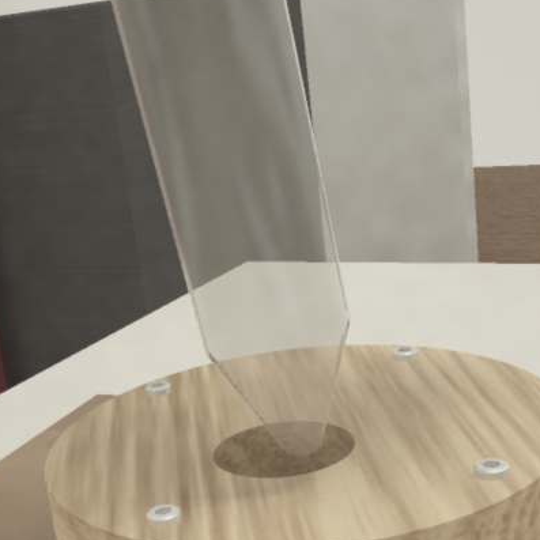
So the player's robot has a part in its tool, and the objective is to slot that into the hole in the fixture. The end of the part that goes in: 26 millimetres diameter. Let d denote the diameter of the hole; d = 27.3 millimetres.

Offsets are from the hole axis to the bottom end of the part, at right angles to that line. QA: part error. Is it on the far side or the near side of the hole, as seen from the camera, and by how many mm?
Near side, 8.7 mm
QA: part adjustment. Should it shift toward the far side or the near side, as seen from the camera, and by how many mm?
Far side, 8.7 mm
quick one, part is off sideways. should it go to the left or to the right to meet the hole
to the left
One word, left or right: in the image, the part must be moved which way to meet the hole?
left
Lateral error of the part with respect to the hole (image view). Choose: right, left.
Right
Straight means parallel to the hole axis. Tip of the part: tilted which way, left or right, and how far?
6° to the right
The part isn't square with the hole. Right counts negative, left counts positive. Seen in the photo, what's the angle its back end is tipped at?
6°
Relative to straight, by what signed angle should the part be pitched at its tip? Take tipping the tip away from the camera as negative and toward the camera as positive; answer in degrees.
+7°
